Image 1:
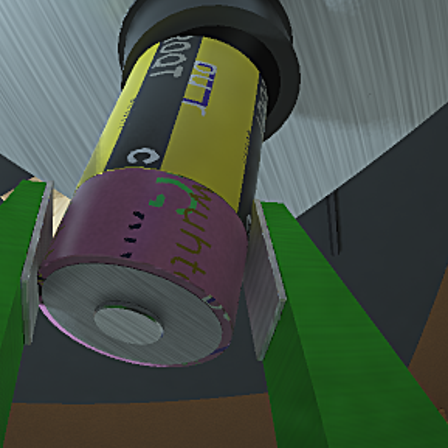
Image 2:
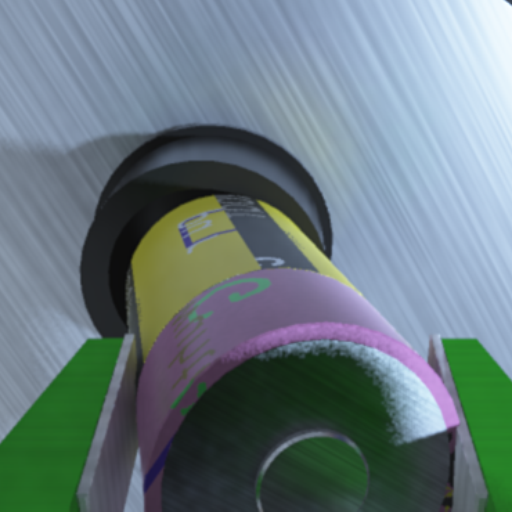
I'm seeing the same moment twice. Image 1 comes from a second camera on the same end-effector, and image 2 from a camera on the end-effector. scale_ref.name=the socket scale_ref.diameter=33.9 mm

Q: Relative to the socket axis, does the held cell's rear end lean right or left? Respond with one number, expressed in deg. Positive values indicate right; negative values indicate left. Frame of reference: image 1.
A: -13.3
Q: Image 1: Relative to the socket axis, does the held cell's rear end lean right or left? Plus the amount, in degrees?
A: left, 13.3°
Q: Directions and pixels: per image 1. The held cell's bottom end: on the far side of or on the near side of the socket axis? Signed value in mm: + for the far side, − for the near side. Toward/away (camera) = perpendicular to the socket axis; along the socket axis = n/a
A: -0.8
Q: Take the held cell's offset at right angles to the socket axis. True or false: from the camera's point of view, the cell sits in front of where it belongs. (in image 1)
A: True
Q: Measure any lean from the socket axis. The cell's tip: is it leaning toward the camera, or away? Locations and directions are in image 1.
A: toward
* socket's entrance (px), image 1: [211, 88]
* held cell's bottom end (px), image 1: [197, 96]
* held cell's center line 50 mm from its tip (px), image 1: [146, 267]
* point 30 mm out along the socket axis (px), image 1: [223, 169]
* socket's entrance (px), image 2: [203, 280]
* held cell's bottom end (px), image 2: [223, 287]
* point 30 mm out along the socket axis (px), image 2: [184, 364]
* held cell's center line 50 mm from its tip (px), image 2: [286, 427]
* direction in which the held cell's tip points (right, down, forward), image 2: [-0.21, -0.19, 0.96]
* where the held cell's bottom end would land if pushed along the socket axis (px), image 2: [224, 279]
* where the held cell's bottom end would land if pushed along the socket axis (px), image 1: [196, 87]
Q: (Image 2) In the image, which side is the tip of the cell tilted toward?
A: Left
